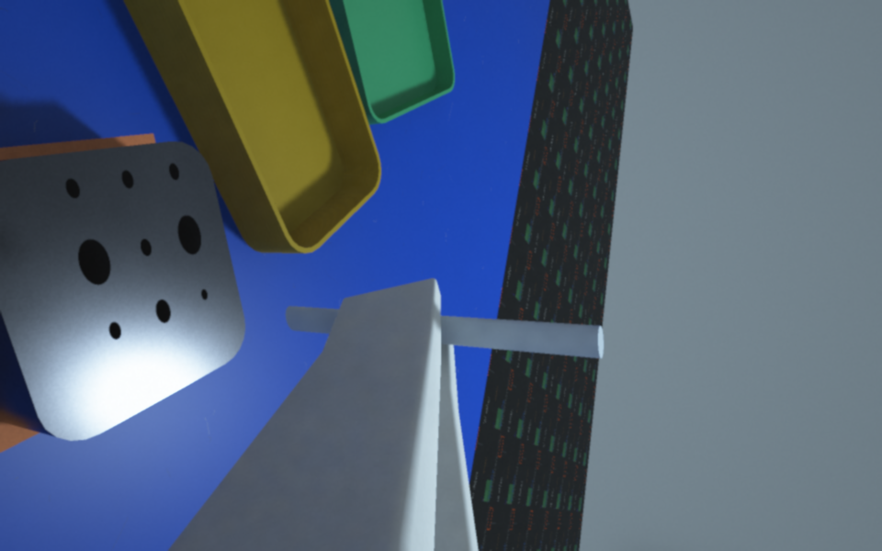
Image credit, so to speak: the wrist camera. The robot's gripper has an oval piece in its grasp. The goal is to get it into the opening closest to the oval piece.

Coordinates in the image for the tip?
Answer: (292, 318)

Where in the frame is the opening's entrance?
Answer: (163, 311)

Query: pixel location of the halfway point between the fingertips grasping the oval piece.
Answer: (398, 320)

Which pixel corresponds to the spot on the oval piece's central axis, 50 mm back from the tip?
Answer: (469, 332)

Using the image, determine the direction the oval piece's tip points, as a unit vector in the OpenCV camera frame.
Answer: [-0.89, -0.02, 0.46]

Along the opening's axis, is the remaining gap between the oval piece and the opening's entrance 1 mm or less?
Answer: No

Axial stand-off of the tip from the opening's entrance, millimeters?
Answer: 54.3 mm

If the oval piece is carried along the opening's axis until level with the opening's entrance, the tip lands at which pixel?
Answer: (155, 307)

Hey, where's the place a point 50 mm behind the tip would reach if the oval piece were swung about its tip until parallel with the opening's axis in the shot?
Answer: (469, 332)

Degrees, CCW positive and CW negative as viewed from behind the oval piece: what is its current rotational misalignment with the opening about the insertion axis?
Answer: 13°

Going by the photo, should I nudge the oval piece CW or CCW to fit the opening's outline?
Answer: Nudge it 13° CW.

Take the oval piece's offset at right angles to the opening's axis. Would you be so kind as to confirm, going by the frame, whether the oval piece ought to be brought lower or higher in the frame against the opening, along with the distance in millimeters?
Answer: Lower, 0.8 mm

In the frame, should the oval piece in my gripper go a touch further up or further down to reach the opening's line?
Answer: down

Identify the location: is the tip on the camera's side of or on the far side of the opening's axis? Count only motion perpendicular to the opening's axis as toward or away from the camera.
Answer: Camera's side

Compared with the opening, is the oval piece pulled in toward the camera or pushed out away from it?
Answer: Pulled in
